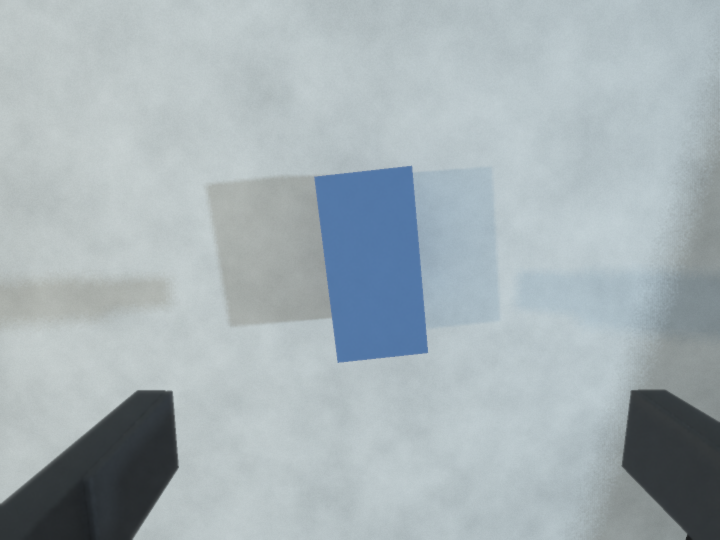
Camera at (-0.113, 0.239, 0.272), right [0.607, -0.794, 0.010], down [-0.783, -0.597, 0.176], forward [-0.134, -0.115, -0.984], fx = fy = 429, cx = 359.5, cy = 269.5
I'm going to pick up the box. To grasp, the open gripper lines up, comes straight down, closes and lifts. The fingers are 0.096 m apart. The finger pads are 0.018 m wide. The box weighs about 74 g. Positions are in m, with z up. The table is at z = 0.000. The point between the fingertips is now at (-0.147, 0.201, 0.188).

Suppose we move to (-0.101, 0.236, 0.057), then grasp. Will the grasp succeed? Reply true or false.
true

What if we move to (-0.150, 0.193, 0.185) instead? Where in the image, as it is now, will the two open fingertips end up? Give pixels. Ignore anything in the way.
(204, 451) and (633, 450)

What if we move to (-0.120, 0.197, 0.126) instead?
(300, 284) and (575, 284)
